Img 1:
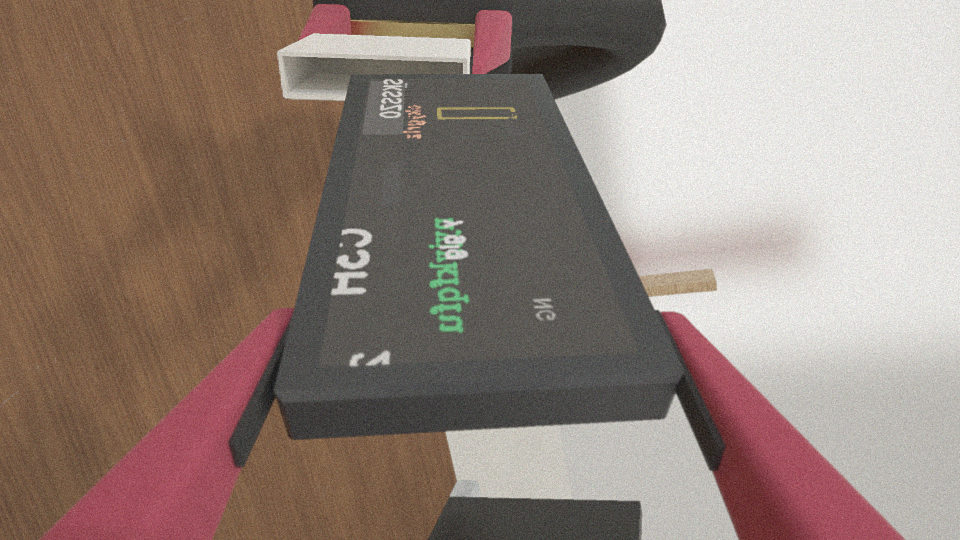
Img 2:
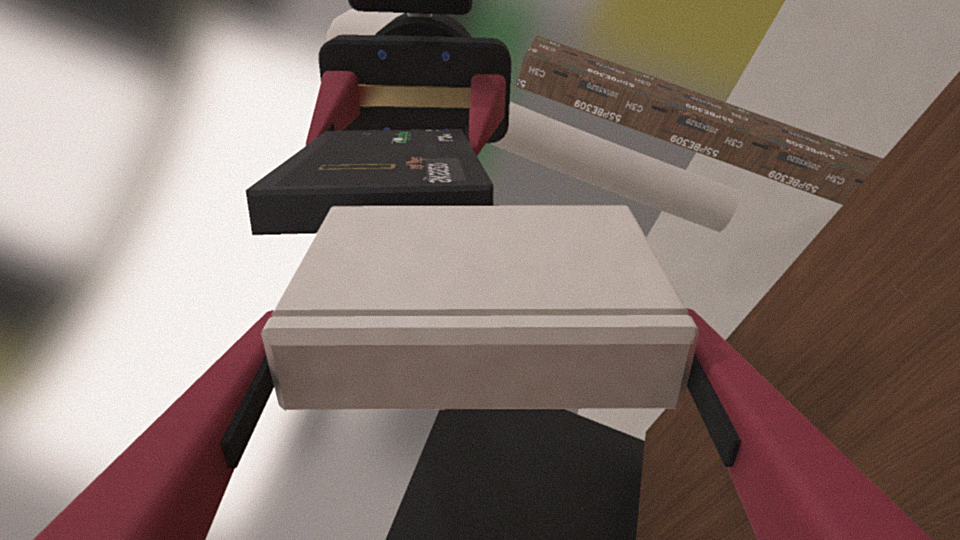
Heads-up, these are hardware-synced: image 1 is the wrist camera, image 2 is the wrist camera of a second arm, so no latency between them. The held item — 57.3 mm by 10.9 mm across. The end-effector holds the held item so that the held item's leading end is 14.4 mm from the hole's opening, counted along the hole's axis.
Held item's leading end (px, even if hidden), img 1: x=448, y=90
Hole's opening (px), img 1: x=373, y=78
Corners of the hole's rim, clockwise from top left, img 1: x=282, y=55, x=463, y=62, x=462, y=100, x=287, y=94
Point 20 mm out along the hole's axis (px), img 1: x=362, y=91
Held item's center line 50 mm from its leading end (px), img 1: x=457, y=170
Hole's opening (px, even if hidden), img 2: x=479, y=238
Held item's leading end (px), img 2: x=372, y=211
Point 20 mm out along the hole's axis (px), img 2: x=479, y=201
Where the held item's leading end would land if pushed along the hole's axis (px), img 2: x=362, y=238
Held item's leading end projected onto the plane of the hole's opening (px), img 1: x=450, y=81

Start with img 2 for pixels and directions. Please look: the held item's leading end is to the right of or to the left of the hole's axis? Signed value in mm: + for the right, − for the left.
-24.5

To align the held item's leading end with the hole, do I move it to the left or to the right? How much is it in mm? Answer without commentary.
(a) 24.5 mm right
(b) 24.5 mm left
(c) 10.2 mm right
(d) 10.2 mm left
a

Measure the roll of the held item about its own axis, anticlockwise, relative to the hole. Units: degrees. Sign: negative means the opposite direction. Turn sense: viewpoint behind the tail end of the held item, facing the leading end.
1

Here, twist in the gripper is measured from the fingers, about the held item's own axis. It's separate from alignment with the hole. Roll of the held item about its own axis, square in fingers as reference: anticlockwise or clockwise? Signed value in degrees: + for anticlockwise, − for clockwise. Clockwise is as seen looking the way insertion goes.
-1

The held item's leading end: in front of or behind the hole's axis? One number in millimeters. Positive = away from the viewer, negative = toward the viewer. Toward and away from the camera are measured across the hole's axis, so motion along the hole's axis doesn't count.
5.6

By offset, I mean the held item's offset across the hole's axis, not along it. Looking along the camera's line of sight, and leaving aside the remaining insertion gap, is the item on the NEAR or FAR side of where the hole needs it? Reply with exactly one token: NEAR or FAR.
FAR

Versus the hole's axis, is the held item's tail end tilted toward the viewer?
No

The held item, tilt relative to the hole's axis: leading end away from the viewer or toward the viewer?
Toward

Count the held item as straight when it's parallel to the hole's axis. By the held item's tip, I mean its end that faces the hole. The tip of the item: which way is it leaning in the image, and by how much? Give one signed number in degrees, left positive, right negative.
-3°
